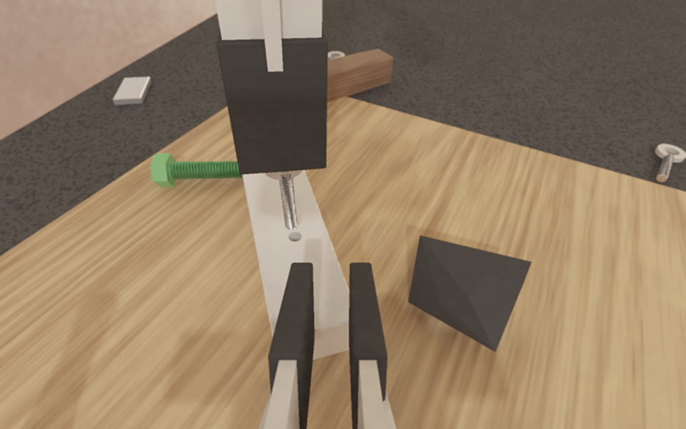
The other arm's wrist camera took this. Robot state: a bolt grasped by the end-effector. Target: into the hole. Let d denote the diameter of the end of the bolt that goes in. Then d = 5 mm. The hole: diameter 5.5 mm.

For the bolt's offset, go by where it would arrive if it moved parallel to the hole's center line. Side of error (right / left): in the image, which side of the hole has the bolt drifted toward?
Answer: Left

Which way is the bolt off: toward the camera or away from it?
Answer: Toward the camera, 2 mm.

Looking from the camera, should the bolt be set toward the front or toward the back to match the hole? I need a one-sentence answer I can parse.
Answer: It should be set toward the back.

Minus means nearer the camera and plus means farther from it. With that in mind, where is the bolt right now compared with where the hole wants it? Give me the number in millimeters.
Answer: -2 mm
